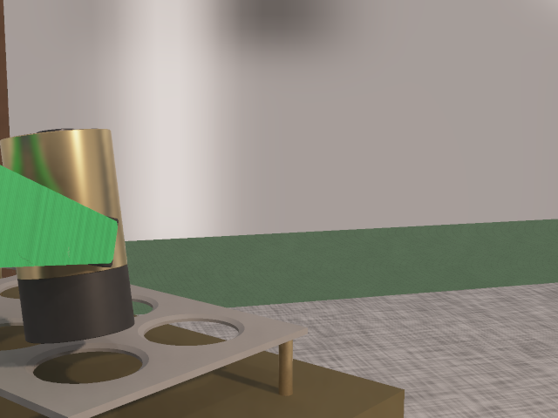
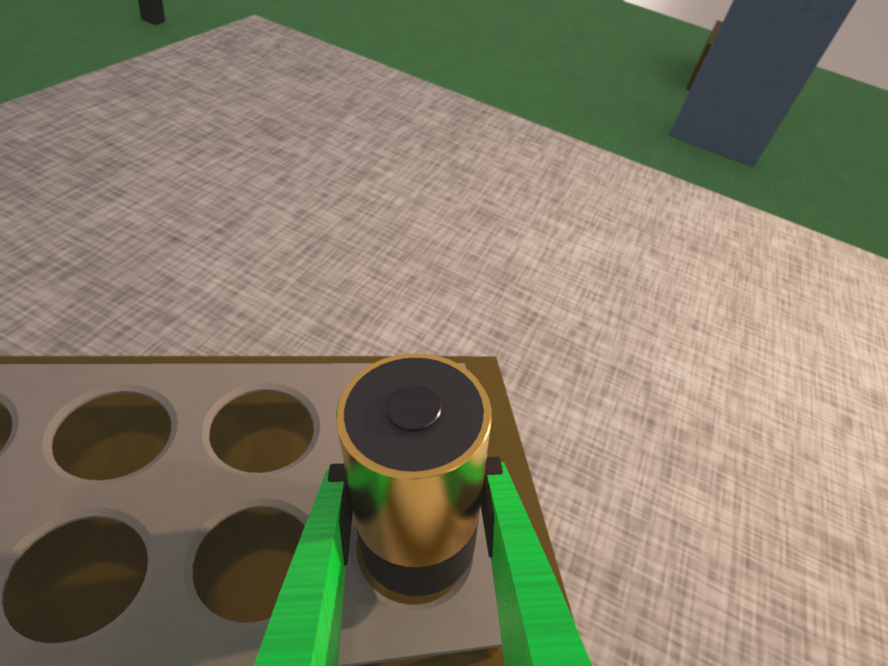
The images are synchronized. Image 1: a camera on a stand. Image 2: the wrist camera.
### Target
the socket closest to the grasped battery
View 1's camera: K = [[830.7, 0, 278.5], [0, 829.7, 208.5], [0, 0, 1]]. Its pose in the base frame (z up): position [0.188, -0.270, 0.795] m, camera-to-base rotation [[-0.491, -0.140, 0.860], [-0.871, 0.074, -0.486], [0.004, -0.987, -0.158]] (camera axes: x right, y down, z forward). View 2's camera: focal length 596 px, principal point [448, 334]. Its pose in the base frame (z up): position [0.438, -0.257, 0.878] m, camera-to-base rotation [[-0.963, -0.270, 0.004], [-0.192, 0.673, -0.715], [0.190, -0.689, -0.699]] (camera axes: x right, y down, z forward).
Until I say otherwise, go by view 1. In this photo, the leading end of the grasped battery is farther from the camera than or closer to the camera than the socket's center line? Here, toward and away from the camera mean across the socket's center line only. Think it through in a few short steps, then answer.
View 1: lower end at [80, 332], socket at [88, 361]
View 2: lower end at [418, 537], socket at [412, 545]
Let g be the gap along the axis, d the offset away from view 1's camera, and s the offset to the right in view 1
s ≈ -1.9 mm
In view 1 it looks 9.2 mm out along the axis: 0.94 g + 0.33 d = 9.2
In view 2 it looks 0.7 mm across the axis (right is positive): -0.98 d + 0.2 s = 0.7
Solving: g = 10.2 mm, d = -1.1 mm
Answer: Closer

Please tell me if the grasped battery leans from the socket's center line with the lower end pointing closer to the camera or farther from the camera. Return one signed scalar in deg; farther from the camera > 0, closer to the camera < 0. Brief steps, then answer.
If it were straight, the grasped battery would be seen about 73° from end-on
It's seen about 81° from end-on
Its rear end leans 81 - 73 = 8° farther from the camera, so its lower end points closer to the camera
Answer: -8

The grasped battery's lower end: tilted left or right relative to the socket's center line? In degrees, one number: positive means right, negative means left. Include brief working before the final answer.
Lower end at [80, 332]
50 mm back along its center line: [60, 170]
If it were straight, that would be at [75, 170]
The difference has a component of 15.0 px left
At about 3.42 px/mm, that's 15.0 / 3.42 = 4.4 mm
Its rear end leans asin(4.4 / 50) = 5° that way, so its lower end points right
Answer: 5

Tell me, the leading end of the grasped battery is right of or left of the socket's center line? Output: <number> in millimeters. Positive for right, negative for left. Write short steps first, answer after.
Lower end at [80, 332], socket at [88, 361]
Gap along the axis ≈ 10.1 mm
Pushed straight in, it lands at [82, 363]
Its miss has a component of 6.2 px left
Scale that way ≈ 3.31 px/mm
Offset = 6.2 / 3.31 = 1.9 mm
Answer: -1.9
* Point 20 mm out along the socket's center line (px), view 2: [423, 514]
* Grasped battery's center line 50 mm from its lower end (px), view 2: [415, 438]
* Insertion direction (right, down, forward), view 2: [-0.19, 0.69, 0.70]
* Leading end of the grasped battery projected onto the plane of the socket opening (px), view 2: [412, 552]

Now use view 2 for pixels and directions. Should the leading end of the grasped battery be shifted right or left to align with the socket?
Left

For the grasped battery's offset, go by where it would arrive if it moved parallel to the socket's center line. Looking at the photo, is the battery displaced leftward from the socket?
No
